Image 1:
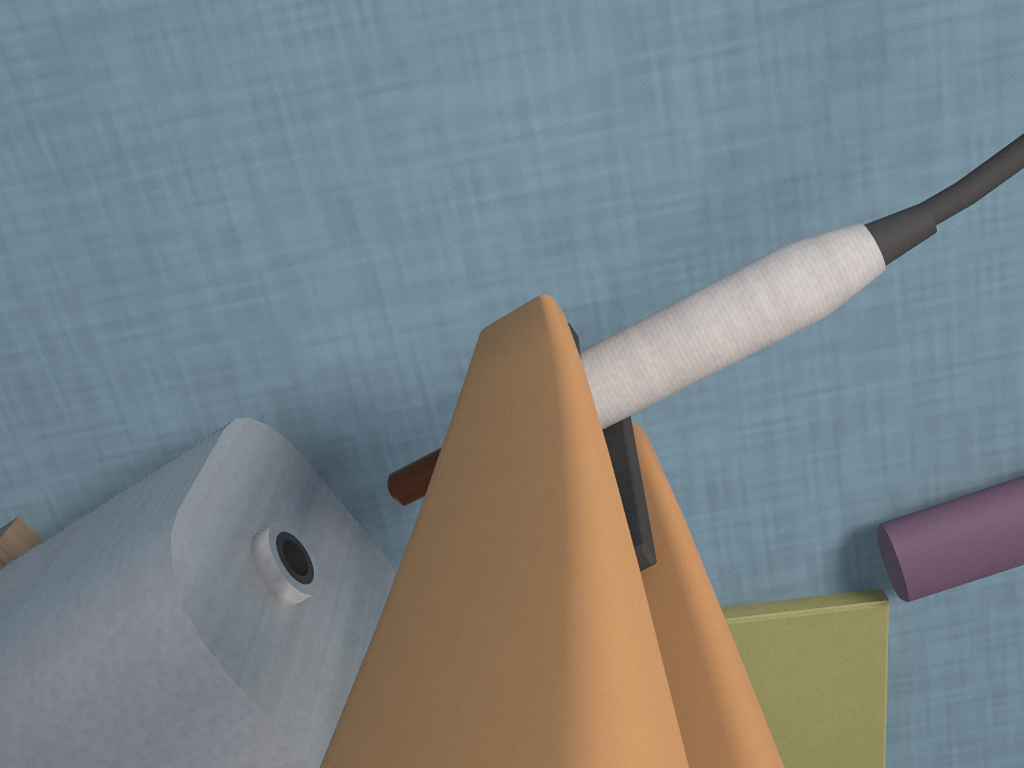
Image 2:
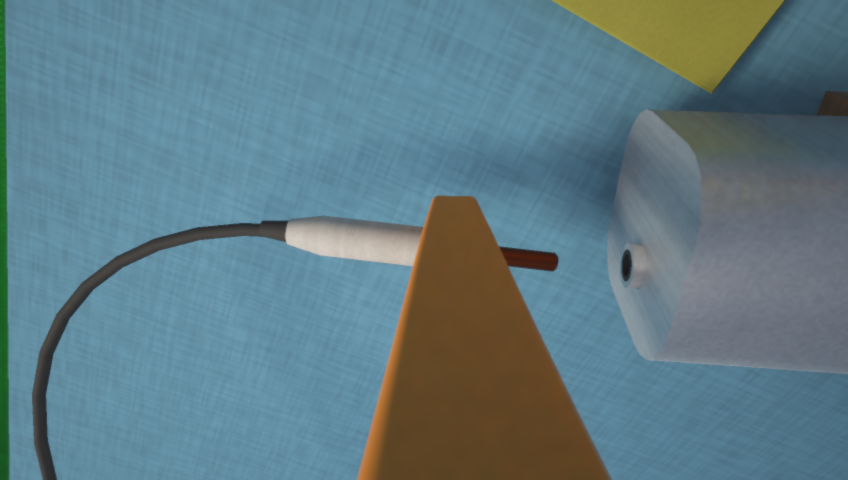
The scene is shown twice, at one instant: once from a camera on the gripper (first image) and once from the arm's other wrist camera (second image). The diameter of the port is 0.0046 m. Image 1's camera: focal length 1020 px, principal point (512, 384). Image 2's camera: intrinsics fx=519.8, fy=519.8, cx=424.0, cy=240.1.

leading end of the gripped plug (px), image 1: (393, 492)
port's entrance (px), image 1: (295, 558)
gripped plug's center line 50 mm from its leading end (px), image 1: (812, 277)
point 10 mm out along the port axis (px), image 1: (367, 515)
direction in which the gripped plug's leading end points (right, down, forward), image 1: [-0.87, 0.46, 0.17]
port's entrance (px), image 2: (626, 265)
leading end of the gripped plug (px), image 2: (556, 262)
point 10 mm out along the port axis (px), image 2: (576, 262)
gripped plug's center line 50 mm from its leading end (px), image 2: (320, 235)
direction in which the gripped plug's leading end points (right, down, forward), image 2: [0.99, 0.11, -0.04]
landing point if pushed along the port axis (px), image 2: (625, 266)
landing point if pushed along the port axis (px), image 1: (292, 552)
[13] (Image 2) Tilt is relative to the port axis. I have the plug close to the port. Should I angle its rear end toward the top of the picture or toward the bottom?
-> Bottom
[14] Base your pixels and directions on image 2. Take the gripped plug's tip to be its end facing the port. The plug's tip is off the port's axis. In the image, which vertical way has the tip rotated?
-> Down
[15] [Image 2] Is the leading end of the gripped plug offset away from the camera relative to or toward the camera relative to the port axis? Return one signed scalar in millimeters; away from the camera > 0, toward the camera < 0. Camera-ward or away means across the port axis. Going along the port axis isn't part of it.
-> 0.7
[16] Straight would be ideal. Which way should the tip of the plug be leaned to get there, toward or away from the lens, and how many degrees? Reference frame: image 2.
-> Toward the lens, 2°
